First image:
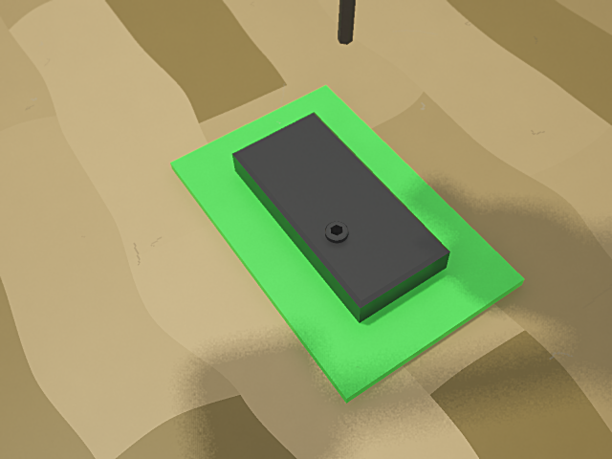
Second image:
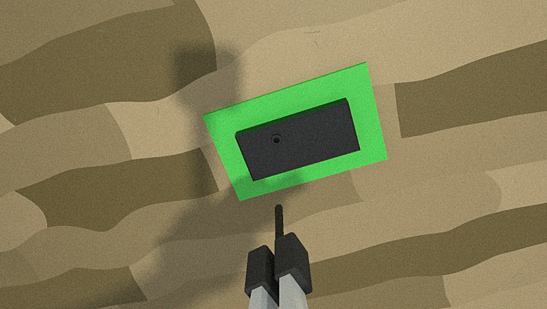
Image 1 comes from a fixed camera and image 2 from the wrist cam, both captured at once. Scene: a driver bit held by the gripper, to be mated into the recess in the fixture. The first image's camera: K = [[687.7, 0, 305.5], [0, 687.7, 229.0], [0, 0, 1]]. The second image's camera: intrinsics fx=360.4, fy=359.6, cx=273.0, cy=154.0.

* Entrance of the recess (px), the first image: x=336, y=230
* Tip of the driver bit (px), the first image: x=344, y=40
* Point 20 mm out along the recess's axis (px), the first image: x=336, y=196
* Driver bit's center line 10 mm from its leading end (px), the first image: x=347, y=8
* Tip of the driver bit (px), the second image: x=278, y=206
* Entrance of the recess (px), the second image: x=276, y=140
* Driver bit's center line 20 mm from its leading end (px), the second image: x=279, y=231
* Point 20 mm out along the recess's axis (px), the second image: x=276, y=151
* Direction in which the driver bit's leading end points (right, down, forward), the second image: [0.00, -0.47, 0.88]
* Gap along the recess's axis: 85 mm
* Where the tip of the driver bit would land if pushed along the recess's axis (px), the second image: x=277, y=143
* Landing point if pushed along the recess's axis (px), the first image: x=342, y=226
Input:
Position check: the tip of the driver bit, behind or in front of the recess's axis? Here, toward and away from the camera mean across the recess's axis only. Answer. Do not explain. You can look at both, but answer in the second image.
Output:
Behind
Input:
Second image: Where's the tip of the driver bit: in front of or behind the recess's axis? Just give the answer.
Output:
Behind
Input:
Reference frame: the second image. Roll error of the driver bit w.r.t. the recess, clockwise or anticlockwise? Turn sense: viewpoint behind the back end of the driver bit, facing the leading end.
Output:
Anticlockwise
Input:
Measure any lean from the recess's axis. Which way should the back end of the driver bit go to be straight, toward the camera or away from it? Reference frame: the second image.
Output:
Toward the camera, by 3°.
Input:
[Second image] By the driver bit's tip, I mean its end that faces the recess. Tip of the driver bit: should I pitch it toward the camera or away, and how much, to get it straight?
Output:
Away, 3°
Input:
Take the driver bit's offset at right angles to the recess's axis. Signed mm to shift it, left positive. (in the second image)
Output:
1 mm
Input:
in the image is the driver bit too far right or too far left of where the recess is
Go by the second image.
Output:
too far right
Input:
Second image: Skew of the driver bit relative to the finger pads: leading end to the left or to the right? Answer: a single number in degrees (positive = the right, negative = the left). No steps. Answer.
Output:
1
